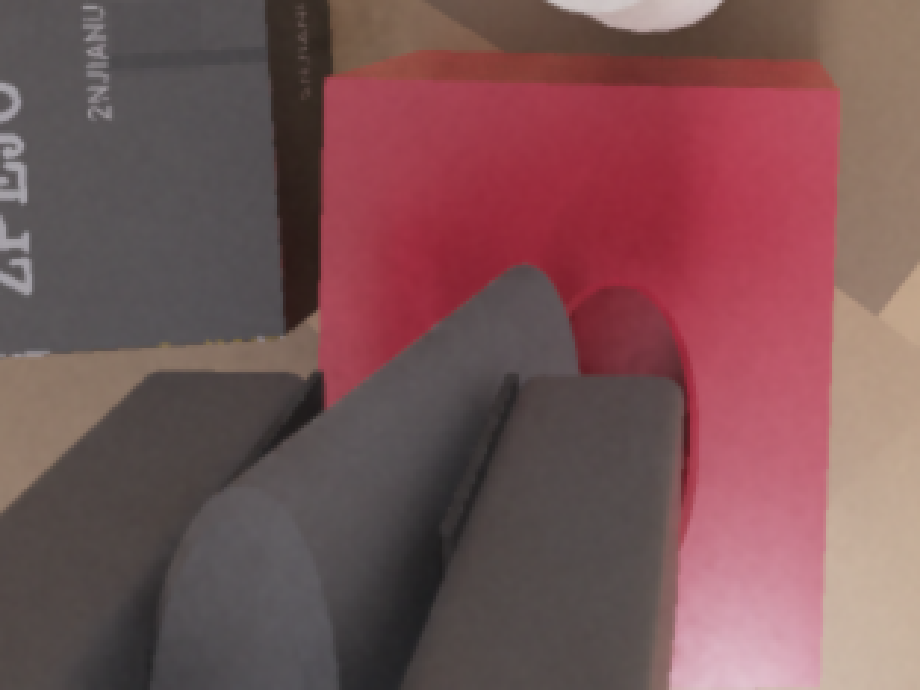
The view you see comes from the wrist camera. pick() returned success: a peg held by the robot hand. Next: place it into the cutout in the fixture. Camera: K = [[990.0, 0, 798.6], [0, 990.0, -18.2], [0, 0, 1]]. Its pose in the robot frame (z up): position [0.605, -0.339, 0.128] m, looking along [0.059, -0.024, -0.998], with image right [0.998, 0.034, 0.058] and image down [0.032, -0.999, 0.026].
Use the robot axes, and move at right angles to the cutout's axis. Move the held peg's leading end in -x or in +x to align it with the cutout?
+x

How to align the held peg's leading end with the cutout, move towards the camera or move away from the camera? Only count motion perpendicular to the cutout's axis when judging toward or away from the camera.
Away

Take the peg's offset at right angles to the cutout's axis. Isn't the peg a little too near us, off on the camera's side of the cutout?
Yes

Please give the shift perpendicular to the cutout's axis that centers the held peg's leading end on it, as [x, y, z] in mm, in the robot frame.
[8.0, -5.8, 0.0]

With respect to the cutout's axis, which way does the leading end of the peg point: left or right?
Right

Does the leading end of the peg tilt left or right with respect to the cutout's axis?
Right

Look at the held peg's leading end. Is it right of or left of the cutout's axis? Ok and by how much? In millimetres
Left, 9.4 mm

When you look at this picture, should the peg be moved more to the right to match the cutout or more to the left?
right

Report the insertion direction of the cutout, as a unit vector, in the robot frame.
[0.00, 0.00, -1.00]

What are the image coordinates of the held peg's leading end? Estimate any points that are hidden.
(525, 408)

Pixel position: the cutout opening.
(611, 449)

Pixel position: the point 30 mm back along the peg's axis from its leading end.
(353, 610)

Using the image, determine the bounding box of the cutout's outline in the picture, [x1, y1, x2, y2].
[533, 291, 689, 606]

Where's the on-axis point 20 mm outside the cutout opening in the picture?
(579, 573)

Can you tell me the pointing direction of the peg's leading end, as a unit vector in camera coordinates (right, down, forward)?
[0.10, -0.02, 0.99]

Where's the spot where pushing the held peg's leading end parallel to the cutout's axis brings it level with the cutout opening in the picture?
(533, 391)

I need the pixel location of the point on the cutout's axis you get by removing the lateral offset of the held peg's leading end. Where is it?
(607, 468)
